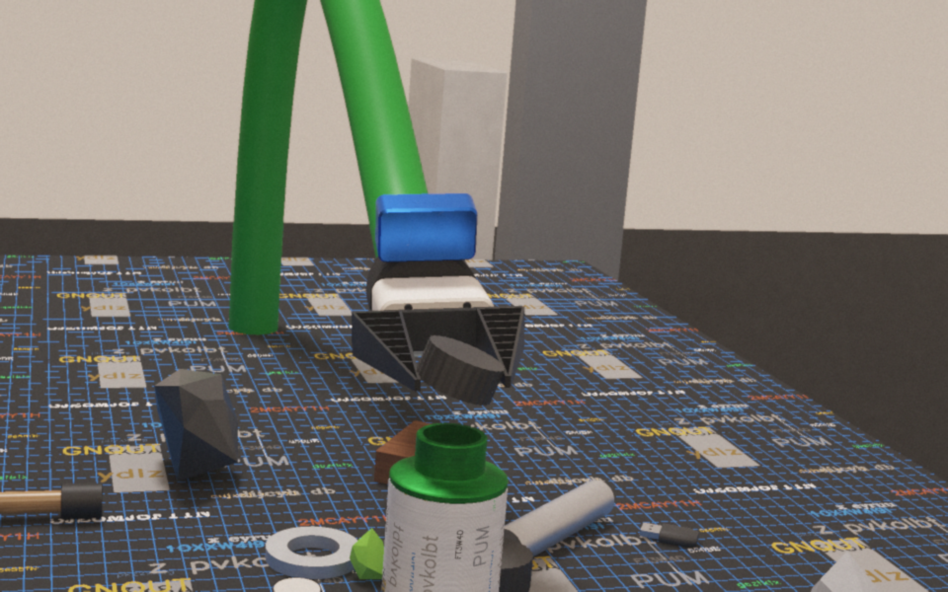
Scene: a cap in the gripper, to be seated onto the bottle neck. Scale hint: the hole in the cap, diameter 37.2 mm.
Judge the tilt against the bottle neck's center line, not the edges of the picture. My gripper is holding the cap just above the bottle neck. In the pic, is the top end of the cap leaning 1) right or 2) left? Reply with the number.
1
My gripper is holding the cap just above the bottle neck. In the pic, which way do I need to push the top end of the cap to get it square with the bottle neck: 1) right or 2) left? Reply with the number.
2
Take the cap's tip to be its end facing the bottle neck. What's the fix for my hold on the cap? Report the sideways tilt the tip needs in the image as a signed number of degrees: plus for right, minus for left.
18°
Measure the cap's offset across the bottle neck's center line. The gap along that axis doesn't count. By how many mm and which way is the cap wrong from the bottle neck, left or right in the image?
1 mm left
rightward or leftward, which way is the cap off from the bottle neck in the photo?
leftward
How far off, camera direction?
10 mm too far from the camera.
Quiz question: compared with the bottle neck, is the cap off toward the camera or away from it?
Away from it
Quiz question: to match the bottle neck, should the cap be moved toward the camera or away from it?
Toward it
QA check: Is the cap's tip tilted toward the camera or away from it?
The tip is tilted 3° toward the camera.
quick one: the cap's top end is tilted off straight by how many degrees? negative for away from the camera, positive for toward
-3°
